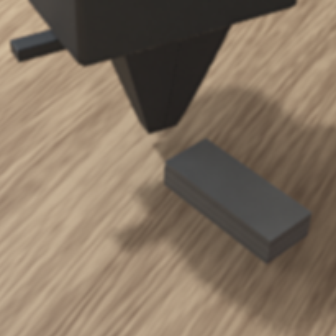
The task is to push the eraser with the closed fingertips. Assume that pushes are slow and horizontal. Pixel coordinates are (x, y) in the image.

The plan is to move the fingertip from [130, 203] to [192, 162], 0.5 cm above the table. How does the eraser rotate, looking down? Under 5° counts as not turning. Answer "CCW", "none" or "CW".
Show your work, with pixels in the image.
In the image, it goes mostly right.
The center of mass is at [234, 197].
The push's line passes above the center of mass.
Pushing right, above the center of mass, turns it clockwise.
Answer: CW
